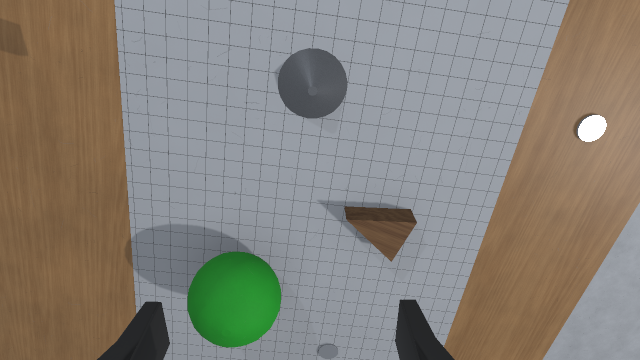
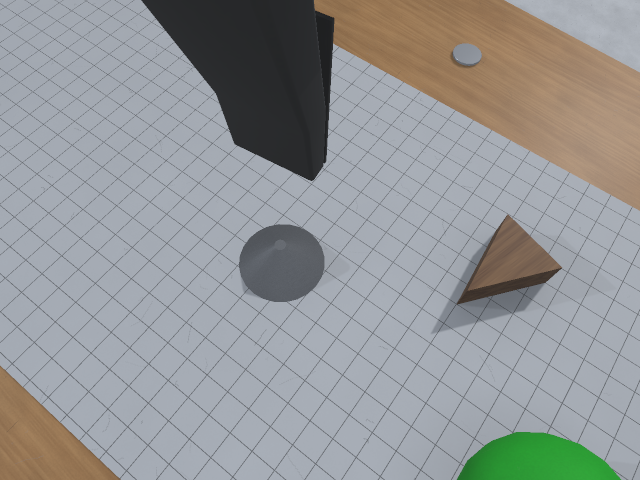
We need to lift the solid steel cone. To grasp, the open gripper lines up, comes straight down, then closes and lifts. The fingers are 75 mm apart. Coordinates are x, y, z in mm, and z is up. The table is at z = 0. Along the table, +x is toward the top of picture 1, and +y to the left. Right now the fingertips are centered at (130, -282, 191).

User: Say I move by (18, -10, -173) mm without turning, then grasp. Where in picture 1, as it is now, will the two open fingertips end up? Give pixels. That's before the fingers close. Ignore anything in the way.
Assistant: (259, 120) and (365, 120)

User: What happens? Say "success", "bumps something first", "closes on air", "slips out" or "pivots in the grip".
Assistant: closes on air

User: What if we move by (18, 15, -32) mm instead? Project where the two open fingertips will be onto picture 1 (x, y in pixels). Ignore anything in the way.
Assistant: (147, 222) and (345, 221)
